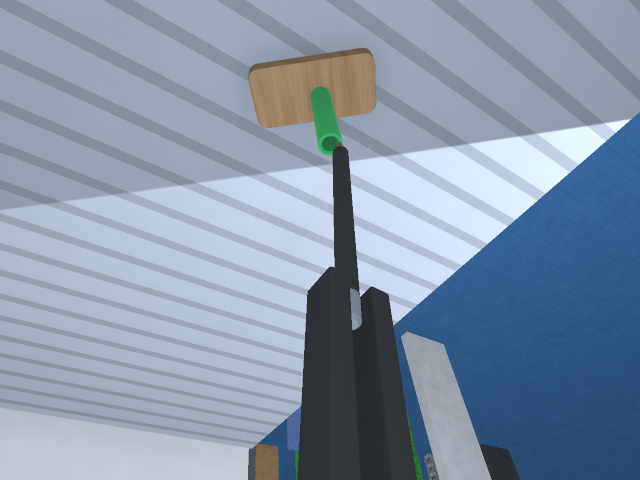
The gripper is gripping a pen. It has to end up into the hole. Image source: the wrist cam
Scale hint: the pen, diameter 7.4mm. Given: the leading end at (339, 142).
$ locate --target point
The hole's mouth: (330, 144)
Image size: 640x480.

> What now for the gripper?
Swing the pen's rear end 5 degrees right and 5 degrees away from the camera, pivoting on its leading end. Move the pen 4.7 mm left and 0.8 mm away from the camera. Then guide it straight in.

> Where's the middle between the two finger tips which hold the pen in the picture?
(347, 289)

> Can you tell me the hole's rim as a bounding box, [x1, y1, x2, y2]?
[322, 137, 338, 152]

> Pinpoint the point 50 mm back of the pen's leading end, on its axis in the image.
(342, 198)

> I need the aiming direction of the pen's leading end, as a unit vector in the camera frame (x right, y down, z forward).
[0.02, -0.62, 0.79]

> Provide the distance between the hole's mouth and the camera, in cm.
21.5 cm

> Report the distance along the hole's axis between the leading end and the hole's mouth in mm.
1.5 mm

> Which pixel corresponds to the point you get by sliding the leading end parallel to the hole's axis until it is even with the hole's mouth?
(339, 140)
